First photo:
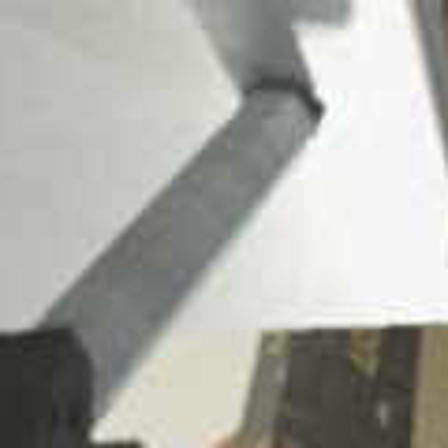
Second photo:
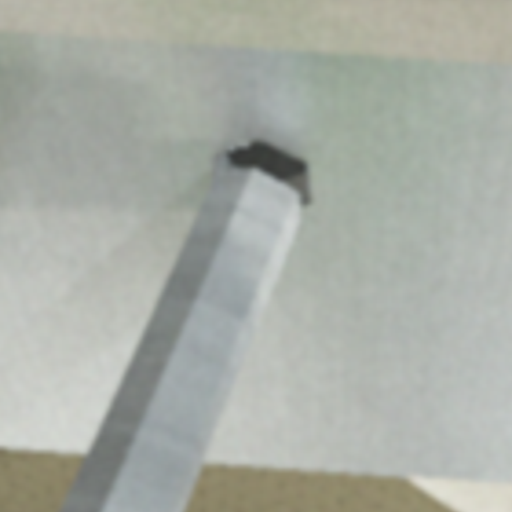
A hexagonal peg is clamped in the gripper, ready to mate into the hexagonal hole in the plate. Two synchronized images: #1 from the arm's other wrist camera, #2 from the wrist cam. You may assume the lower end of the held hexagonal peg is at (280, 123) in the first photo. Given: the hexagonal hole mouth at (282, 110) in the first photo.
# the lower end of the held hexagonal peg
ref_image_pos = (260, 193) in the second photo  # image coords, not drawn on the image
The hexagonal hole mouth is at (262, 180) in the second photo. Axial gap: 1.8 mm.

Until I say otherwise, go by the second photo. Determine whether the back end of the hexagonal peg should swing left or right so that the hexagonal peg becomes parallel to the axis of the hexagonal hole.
right

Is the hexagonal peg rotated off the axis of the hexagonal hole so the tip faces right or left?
right
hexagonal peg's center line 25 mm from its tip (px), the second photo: (151, 445)

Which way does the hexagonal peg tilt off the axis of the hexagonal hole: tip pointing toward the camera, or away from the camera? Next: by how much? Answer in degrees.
toward, 16°

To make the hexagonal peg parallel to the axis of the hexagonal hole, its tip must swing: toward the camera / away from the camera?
away
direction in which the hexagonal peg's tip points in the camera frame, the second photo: [0.28, -0.83, 0.48]
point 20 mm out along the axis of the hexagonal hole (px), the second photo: (222, 354)

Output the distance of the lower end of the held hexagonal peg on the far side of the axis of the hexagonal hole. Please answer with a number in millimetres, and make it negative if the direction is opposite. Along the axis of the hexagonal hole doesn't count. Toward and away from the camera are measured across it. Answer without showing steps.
-0.1
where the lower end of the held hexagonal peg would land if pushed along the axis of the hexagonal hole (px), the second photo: (263, 179)
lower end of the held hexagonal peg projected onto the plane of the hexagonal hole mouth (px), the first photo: (283, 110)
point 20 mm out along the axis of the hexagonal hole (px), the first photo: (241, 263)
